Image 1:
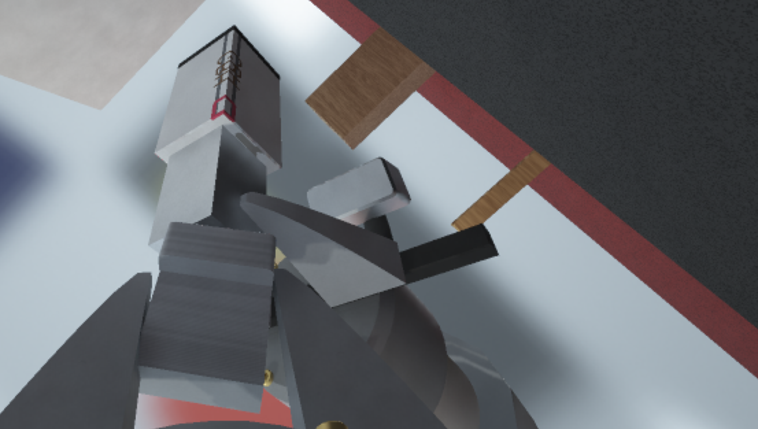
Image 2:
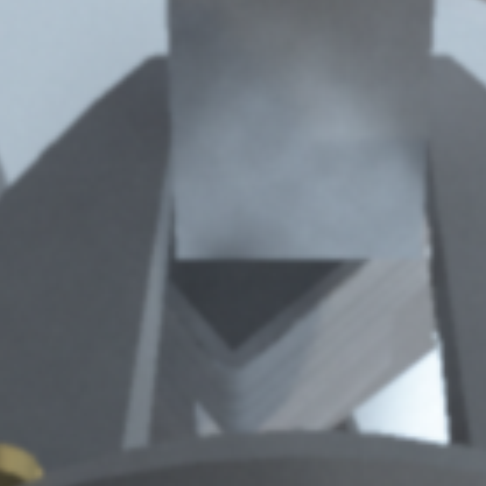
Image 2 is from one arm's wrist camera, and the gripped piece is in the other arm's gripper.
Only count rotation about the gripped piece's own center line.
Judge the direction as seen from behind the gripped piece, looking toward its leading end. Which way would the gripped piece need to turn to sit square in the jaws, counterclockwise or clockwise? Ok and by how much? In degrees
0 degrees
